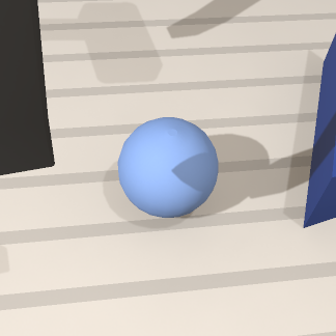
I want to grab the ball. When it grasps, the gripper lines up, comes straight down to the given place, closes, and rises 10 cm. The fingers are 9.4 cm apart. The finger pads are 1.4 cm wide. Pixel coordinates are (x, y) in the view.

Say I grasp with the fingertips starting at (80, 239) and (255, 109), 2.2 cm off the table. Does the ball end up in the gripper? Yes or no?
Yes
